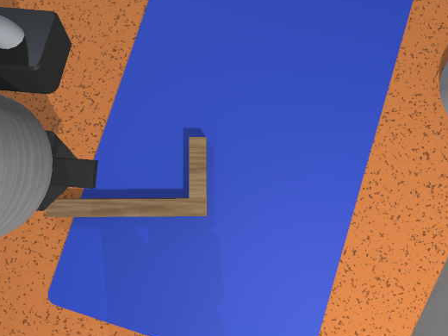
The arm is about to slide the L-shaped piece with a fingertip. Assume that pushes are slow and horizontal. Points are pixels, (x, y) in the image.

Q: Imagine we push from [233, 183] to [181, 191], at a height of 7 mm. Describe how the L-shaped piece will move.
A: It slides along with almost no turn.
